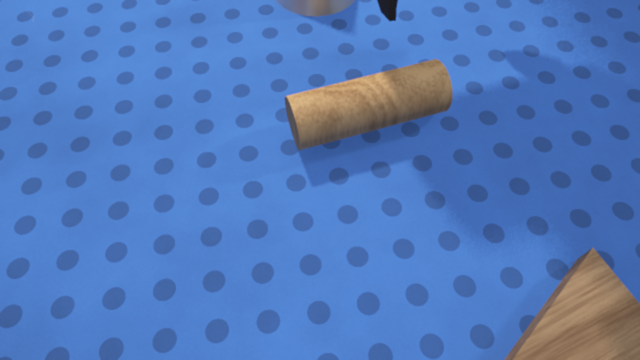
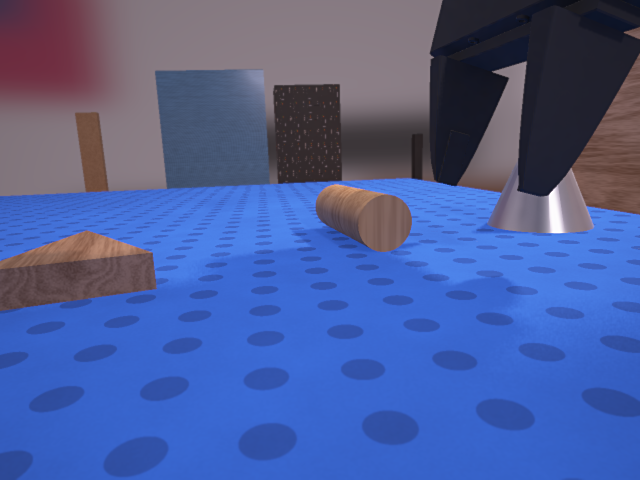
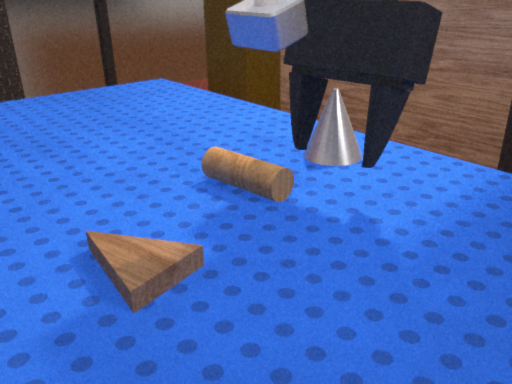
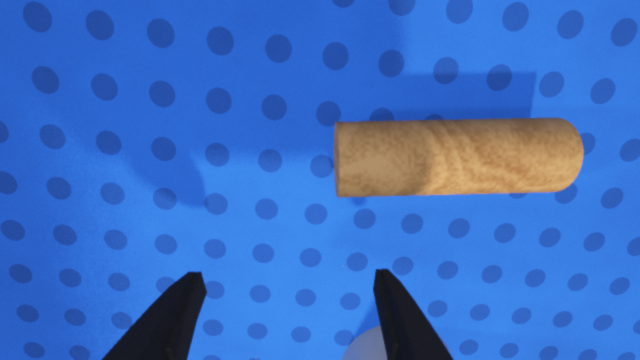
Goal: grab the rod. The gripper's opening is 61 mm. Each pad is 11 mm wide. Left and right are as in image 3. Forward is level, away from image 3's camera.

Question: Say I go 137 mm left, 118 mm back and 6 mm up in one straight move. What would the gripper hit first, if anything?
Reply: Nothing
